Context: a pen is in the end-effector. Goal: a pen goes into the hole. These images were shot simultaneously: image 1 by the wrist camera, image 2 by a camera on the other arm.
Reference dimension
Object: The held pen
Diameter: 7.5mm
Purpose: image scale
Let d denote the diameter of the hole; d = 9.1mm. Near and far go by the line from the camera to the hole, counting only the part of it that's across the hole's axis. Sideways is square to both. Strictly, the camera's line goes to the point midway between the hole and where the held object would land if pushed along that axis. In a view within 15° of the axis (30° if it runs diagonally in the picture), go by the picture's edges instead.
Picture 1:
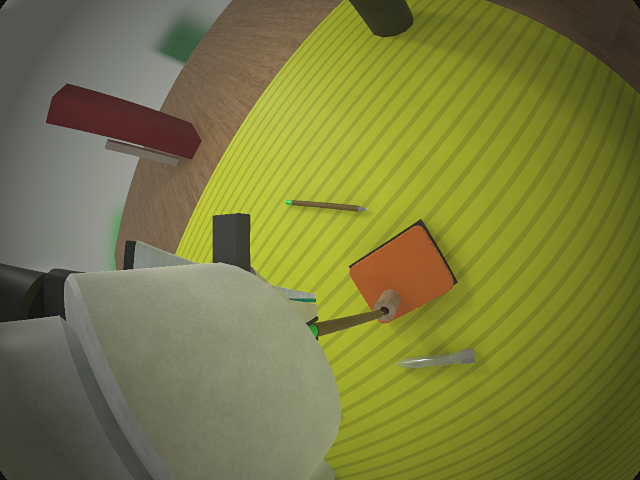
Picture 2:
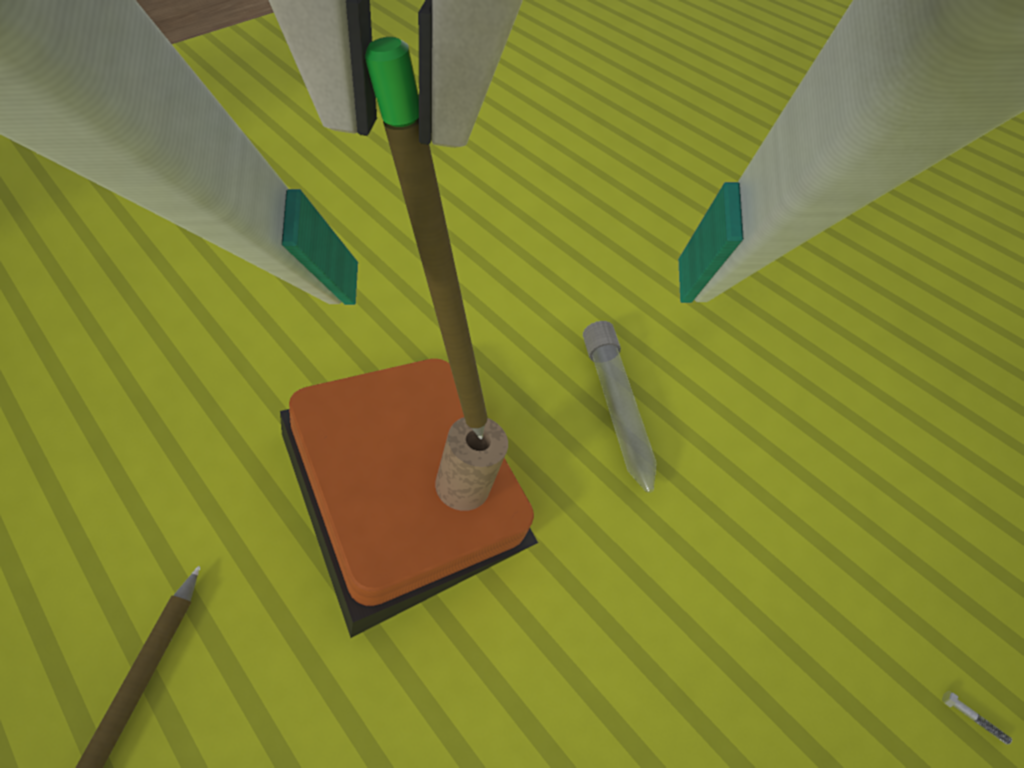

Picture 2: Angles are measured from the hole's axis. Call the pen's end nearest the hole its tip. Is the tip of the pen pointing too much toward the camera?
No
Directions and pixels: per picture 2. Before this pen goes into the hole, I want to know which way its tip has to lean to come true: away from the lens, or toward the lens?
Toward the lens
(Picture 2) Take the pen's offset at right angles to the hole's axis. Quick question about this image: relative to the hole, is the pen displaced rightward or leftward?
It's displaced rightward.
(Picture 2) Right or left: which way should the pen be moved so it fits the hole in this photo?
left
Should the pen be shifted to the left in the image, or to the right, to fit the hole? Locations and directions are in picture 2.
It should be shifted to the left.
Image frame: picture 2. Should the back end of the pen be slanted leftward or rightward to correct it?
It should be slanted rightward.
